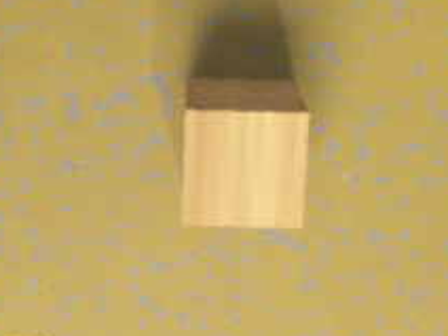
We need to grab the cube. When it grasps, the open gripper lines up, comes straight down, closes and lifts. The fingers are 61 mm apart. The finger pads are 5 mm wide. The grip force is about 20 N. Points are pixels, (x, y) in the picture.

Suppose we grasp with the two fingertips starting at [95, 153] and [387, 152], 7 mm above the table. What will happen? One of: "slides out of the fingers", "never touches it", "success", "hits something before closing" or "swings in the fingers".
success
